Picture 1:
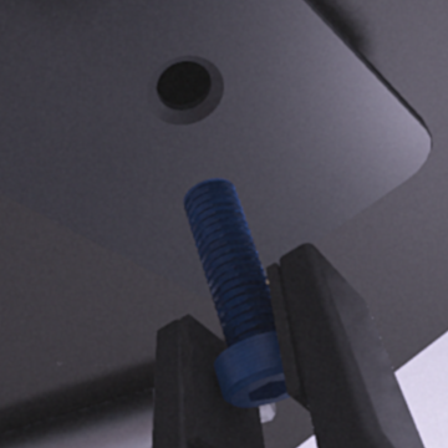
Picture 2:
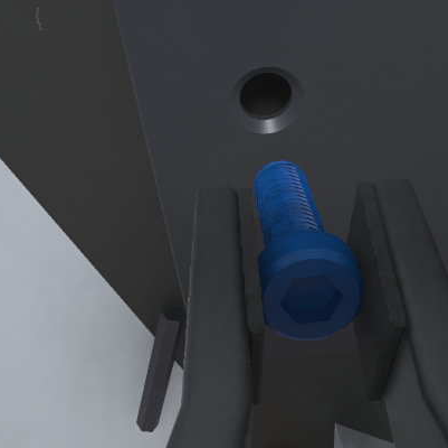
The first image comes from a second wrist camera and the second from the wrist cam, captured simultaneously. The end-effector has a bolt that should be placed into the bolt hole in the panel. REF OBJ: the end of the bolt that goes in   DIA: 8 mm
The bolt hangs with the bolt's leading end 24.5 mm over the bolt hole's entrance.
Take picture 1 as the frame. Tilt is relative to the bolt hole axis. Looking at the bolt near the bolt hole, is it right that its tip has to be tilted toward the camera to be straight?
No
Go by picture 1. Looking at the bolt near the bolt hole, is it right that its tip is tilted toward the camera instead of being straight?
Yes
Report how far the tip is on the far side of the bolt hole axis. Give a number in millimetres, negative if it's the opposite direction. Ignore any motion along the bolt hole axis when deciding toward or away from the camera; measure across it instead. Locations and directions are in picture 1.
0
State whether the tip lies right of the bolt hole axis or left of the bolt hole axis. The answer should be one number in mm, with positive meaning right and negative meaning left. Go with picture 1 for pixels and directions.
0
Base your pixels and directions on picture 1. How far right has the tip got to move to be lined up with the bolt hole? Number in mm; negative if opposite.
0
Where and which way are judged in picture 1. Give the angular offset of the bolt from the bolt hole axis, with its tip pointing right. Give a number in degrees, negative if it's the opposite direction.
-5
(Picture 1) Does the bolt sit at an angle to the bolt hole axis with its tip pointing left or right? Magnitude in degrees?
5 deg left
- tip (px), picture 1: (208, 195)
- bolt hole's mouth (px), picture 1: (185, 92)
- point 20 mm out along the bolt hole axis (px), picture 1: (202, 175)
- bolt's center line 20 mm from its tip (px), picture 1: (247, 314)
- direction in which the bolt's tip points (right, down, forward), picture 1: [-0.23, -0.89, 0.40]
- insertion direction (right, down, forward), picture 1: [-0.10, -0.84, 0.54]
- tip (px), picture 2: (279, 184)
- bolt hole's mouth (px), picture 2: (266, 101)
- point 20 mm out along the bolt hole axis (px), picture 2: (278, 167)
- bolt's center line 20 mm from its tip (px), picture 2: (297, 251)
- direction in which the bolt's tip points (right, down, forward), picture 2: [0.00, -0.52, 0.86]
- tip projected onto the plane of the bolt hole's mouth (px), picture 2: (264, 101)
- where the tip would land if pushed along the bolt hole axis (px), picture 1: (186, 91)
